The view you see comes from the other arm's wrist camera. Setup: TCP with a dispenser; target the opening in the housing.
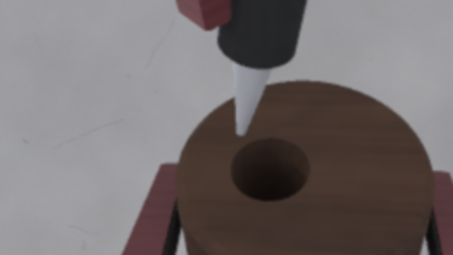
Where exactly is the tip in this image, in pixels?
x=241, y=132

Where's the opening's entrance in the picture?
x=270, y=168

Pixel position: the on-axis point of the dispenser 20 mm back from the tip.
x=254, y=60

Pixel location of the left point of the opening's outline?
x=230, y=170

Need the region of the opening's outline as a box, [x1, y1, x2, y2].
[230, 138, 309, 201]

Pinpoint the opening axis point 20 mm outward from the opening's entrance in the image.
x=268, y=101

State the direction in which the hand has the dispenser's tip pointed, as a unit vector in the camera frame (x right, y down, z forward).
[-0.18, 0.81, 0.56]

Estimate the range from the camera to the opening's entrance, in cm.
13.2 cm

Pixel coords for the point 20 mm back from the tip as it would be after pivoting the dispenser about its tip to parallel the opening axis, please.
x=236, y=63

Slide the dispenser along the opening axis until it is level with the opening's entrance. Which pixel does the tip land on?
x=241, y=144

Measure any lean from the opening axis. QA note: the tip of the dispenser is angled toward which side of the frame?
Left

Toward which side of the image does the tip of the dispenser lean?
Left

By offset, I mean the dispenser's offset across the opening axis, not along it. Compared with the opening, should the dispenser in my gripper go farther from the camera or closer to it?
It should go closer to the camera.
